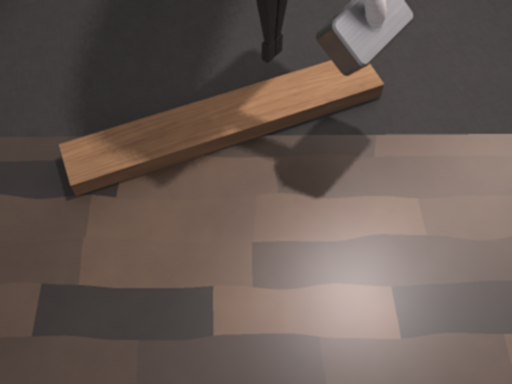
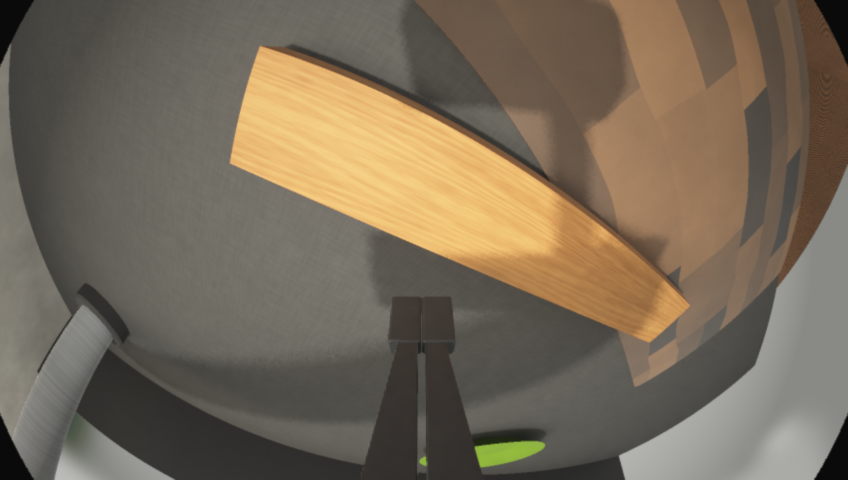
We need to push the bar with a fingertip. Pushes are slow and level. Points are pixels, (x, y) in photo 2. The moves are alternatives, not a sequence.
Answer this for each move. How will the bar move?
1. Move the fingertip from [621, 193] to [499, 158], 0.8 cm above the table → It slides along with almost no turn.
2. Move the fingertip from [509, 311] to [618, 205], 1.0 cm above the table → It slides, and turns counterclockwise by about 25° (seen from above).
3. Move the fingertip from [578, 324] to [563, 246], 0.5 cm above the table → It slides, and turns counterclockwise by about 10° (seen from above).
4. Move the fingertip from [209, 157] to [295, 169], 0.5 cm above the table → It slides along with almost no turn.
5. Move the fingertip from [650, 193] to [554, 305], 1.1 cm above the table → It slides, and turns clockwise by about 25° (seen from above).
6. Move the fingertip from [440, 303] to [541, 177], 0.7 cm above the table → It slides, and turns clockwise by about 20° (seen from above).
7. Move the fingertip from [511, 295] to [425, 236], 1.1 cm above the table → It slides along with almost no turn.
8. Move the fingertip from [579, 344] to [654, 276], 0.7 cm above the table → It slides, and turns counterclockwise by about 15° (seen from above).
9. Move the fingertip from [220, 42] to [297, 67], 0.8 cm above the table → It slides along with almost no turn.
